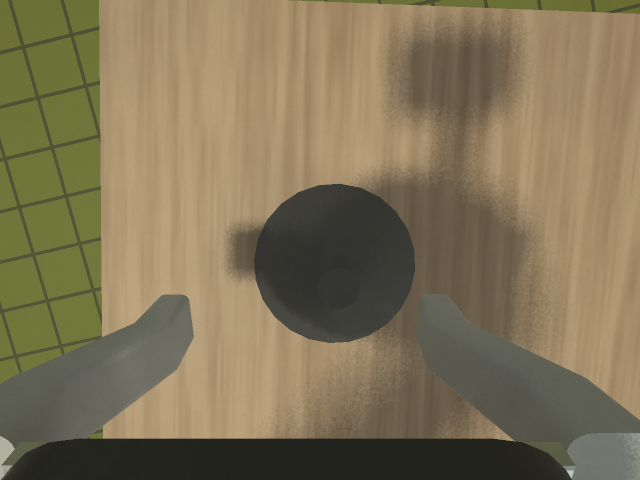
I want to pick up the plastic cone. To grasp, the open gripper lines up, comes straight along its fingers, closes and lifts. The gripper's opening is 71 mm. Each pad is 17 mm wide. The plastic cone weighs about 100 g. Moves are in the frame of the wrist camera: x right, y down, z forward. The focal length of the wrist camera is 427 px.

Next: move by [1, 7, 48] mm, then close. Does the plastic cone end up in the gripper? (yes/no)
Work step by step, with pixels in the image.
Open fingertips: [228, 314] and [394, 314]
Their height above the table: 31 mm
Way in: clear.
The fingers overlap it by 15 mm from their tips.
They meet a corner or a slope.
That's too steep for friction to hold.
Answer: no

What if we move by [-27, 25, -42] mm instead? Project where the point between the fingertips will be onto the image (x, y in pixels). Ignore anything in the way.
[174, 471]

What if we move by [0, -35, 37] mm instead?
[307, 213]
